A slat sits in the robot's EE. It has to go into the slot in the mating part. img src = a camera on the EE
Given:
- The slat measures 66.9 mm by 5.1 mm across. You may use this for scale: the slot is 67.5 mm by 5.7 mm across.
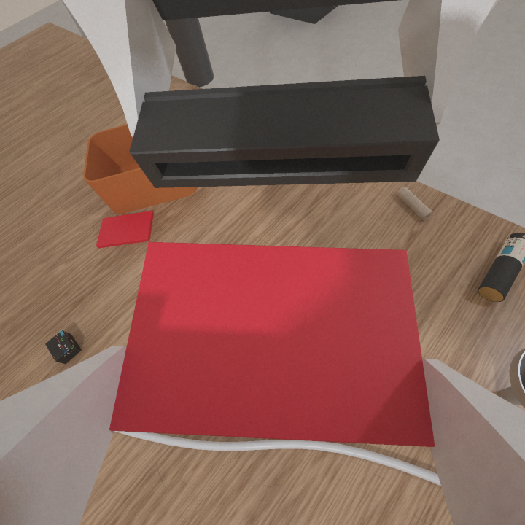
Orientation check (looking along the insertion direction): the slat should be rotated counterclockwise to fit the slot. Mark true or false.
True

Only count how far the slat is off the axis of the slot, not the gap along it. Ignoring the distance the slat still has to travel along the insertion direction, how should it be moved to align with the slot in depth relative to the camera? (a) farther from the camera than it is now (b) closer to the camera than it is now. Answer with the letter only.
b
